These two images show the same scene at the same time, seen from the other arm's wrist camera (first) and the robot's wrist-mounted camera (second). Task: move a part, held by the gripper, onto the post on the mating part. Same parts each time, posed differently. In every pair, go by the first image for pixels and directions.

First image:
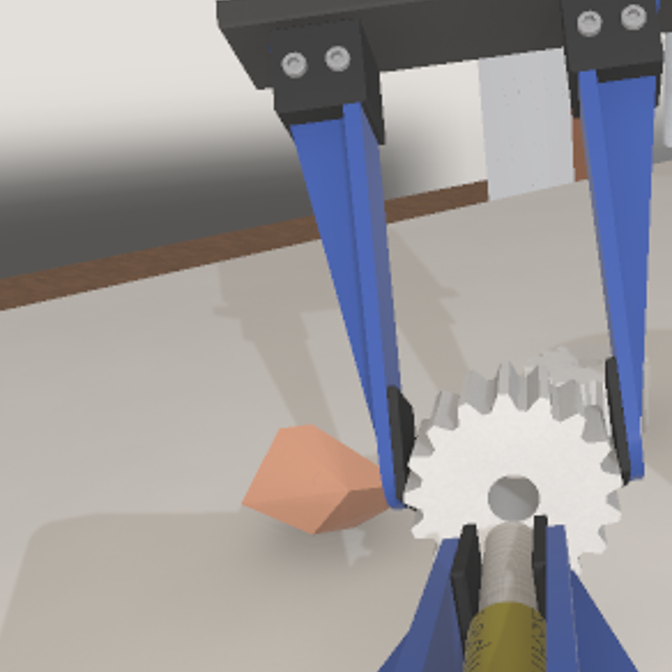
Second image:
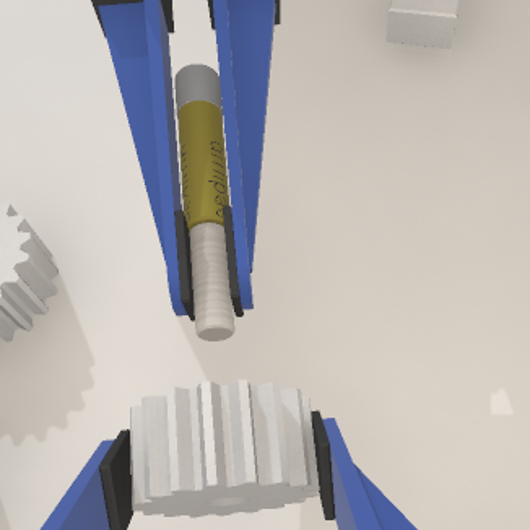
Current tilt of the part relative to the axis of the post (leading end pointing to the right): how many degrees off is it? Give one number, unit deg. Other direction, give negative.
0
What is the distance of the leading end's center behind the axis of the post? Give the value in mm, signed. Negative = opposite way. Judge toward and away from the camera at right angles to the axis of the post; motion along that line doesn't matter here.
0.0
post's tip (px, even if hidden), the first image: [512, 544]
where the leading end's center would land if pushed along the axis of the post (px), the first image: [512, 544]

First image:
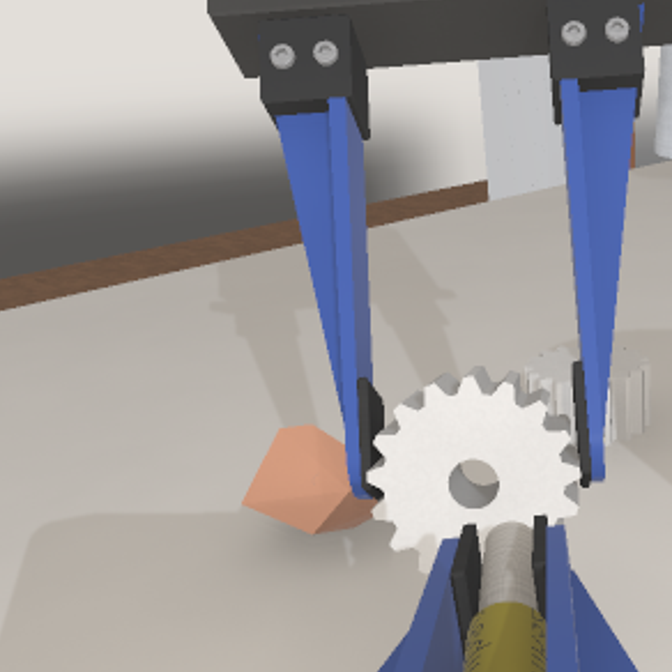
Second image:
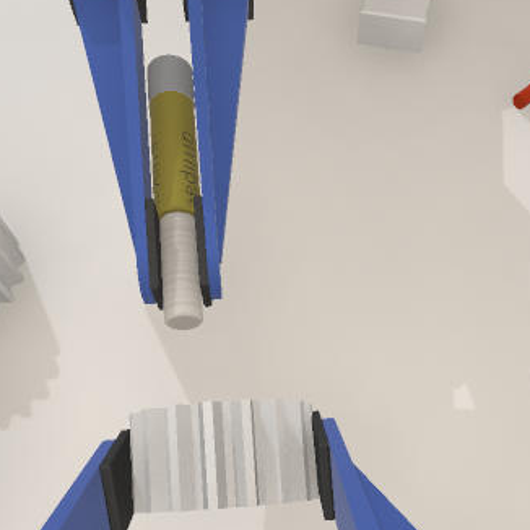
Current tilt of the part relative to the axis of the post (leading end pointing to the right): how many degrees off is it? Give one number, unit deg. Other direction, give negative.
-3
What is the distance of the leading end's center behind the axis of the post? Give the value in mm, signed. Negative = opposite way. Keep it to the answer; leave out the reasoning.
-0.3
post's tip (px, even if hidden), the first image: [512, 544]
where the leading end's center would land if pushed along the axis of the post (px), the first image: [466, 539]
